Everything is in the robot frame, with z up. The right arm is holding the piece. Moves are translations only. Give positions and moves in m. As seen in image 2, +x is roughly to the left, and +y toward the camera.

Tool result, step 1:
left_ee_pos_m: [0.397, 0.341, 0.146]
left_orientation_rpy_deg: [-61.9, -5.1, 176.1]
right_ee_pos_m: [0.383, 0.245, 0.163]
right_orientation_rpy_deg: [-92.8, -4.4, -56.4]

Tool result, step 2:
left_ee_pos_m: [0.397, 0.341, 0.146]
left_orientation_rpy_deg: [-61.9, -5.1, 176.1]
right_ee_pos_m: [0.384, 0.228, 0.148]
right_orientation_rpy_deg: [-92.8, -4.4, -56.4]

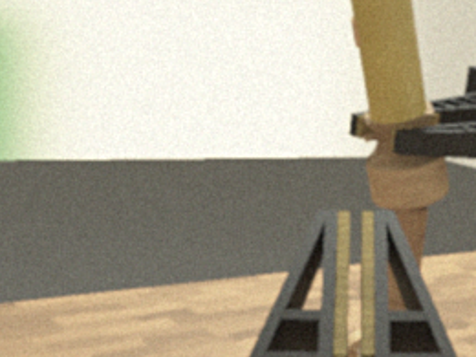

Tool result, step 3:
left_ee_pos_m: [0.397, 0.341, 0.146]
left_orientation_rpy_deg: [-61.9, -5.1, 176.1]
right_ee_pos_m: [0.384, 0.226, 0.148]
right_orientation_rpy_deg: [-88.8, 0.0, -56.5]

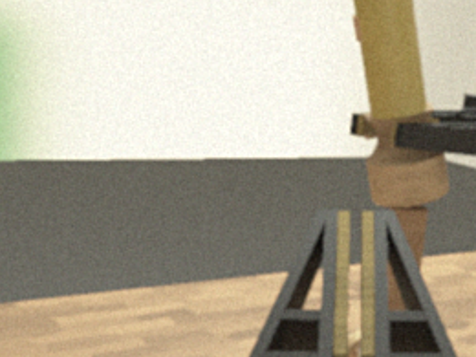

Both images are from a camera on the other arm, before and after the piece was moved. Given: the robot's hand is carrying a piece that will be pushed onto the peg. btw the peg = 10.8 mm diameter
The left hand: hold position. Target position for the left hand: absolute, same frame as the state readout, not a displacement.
[0.397, 0.341, 0.146]
